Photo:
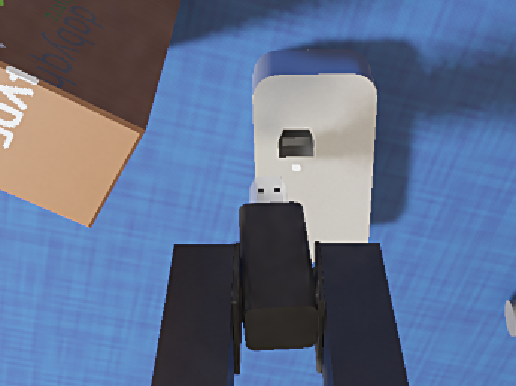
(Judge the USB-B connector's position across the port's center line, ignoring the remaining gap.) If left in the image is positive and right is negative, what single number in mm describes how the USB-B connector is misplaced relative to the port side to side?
+6.9 mm
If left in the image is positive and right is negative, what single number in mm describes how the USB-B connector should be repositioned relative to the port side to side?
-6.9 mm
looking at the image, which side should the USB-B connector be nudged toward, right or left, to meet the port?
right
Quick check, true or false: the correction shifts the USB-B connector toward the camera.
True
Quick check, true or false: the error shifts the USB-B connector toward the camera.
False
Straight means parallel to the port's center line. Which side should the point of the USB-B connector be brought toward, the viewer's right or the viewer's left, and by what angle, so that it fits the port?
The viewer's right, 3.0°
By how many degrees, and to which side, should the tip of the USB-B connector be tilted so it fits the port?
3.0° to the right
